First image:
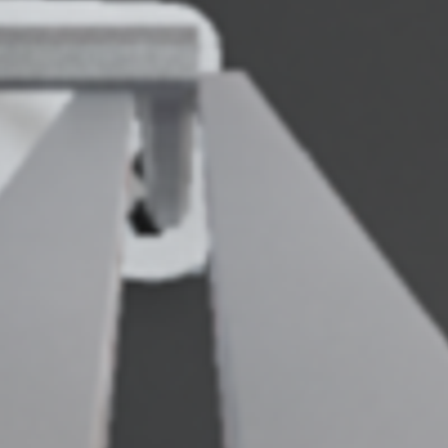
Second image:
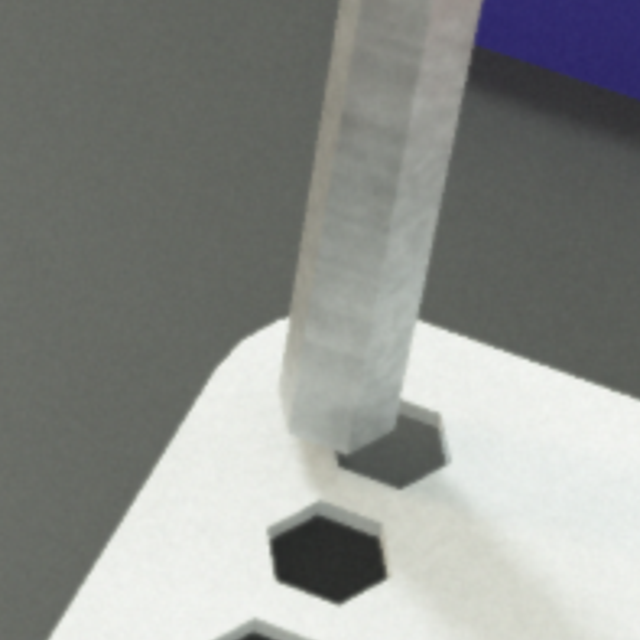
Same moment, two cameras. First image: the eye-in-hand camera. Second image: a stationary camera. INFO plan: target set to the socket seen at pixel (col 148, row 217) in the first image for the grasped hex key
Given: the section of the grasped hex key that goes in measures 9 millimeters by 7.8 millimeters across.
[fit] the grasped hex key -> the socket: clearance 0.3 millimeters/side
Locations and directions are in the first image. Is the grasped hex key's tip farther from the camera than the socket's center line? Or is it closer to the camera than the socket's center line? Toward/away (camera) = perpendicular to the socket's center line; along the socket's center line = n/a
farther
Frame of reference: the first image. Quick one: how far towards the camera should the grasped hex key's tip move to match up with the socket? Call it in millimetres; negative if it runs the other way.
1.1
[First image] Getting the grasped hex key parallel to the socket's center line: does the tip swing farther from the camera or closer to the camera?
closer
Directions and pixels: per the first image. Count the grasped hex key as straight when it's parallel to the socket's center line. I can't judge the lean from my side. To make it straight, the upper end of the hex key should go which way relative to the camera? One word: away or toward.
away
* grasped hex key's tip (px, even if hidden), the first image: [168, 209]
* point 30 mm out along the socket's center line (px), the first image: [146, 172]
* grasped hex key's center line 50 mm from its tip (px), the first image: [167, 135]
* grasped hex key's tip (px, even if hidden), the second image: [334, 414]
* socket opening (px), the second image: [390, 439]
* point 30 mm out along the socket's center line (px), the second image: [445, 130]
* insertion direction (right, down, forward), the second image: [-0.08, 0.69, 0.72]
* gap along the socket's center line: 1.9 mm
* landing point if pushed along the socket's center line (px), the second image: [332, 432]
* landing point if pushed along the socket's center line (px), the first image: [168, 212]
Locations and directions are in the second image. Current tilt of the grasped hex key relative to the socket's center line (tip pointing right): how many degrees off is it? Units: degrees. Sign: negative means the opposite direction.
-1
